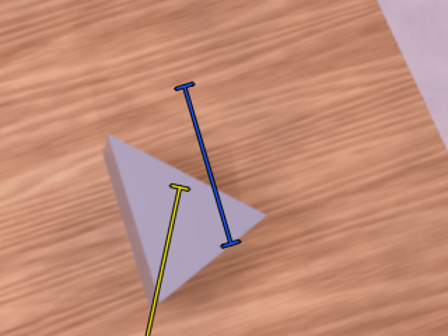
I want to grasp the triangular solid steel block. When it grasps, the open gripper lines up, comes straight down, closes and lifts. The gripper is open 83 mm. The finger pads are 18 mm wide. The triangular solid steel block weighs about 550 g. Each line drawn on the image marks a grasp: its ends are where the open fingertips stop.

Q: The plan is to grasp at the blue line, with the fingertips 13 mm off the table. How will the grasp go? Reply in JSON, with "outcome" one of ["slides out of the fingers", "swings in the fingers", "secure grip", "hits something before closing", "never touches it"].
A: {"outcome": "hits something before closing"}
